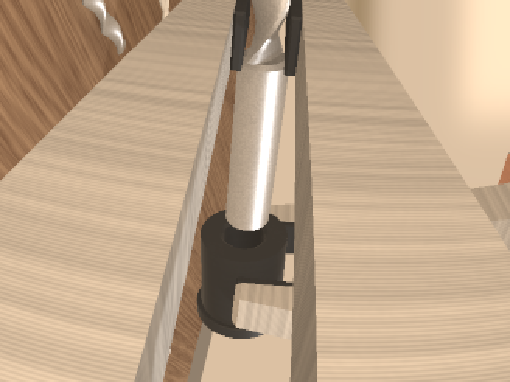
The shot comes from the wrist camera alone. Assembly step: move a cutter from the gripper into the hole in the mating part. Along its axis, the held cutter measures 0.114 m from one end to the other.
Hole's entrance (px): (244, 233)
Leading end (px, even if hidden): (247, 218)
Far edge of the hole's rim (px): (244, 220)
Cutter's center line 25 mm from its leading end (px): (254, 148)
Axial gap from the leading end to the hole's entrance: 11.5 mm
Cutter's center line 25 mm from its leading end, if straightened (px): (250, 142)
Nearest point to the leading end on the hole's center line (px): (245, 203)
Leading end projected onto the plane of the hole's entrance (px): (245, 248)
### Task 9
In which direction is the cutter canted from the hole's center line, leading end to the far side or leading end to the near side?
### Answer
Far side
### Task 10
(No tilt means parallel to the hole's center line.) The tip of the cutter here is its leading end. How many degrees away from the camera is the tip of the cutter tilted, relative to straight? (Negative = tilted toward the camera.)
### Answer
6°
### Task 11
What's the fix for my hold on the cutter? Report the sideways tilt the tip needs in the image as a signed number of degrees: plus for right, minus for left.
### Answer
3°
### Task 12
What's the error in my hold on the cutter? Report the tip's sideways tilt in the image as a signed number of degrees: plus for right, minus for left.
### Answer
-3°
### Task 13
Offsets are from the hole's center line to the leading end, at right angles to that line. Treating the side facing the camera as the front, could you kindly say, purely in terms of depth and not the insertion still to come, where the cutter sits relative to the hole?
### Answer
In front of it
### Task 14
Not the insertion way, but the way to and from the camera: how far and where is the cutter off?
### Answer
6.8 mm too close to the camera
